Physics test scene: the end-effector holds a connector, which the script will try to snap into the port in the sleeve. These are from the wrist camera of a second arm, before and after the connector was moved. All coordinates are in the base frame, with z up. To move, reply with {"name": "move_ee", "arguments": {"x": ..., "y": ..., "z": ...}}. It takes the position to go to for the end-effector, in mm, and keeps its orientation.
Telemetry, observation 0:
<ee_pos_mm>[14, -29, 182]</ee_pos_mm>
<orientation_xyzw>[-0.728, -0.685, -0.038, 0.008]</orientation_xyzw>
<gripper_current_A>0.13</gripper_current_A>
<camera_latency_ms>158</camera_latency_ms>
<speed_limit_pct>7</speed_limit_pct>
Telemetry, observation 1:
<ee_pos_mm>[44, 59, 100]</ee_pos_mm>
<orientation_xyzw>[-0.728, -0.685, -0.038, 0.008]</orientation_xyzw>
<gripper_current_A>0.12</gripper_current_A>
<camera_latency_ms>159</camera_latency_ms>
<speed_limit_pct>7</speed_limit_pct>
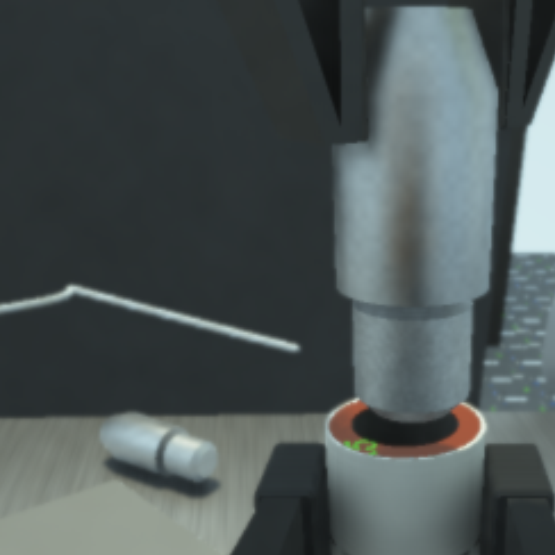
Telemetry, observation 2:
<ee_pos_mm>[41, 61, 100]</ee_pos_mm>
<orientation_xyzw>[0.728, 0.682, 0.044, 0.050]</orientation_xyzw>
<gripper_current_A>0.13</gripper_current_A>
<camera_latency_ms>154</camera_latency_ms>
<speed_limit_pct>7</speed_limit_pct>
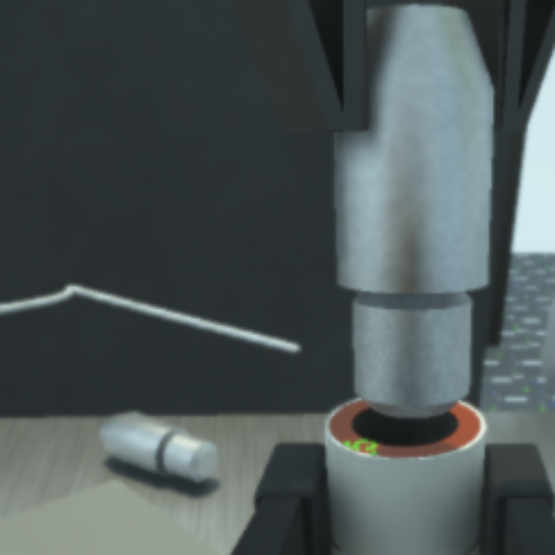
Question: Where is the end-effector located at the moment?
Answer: [41, 61, 100]

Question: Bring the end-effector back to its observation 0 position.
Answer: {"name": "move_ee", "arguments": {"x": 14, "y": -29, "z": 182}}

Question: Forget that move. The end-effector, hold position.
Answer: {"name": "move_ee", "arguments": {"x": 41, "y": 61, "z": 100}}
